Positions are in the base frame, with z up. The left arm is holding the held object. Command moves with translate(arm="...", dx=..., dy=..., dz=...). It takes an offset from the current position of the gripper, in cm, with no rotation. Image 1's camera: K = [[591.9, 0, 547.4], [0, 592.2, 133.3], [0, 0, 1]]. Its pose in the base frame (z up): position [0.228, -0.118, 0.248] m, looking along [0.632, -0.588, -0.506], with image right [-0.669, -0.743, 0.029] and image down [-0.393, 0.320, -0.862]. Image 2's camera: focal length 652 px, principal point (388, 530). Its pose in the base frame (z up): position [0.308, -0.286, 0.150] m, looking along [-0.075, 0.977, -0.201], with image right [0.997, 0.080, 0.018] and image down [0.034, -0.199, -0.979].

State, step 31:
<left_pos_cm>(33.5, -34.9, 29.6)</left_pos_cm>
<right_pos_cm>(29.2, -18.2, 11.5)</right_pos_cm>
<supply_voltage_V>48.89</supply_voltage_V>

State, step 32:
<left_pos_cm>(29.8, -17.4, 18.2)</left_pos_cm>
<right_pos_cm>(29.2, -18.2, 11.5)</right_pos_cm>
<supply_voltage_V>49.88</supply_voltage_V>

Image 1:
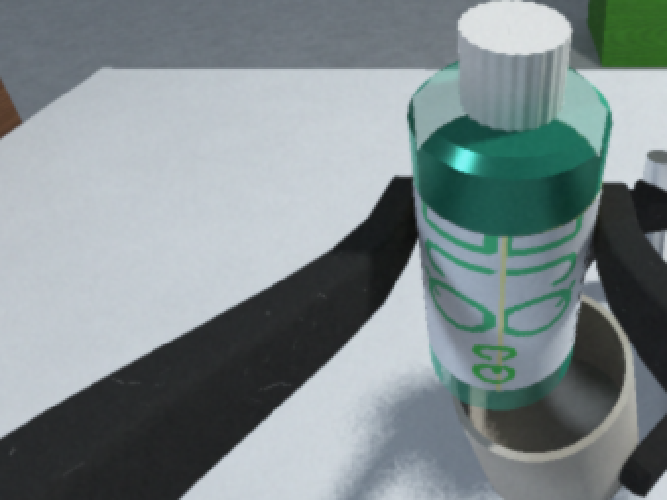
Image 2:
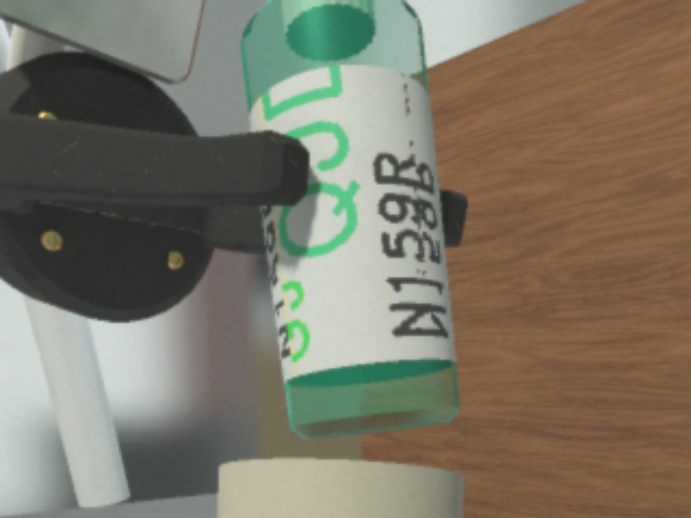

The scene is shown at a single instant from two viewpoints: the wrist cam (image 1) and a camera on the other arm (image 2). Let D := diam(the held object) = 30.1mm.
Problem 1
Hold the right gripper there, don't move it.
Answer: translate(arm="right", dx=0.0, dy=0.0, dz=0.0)
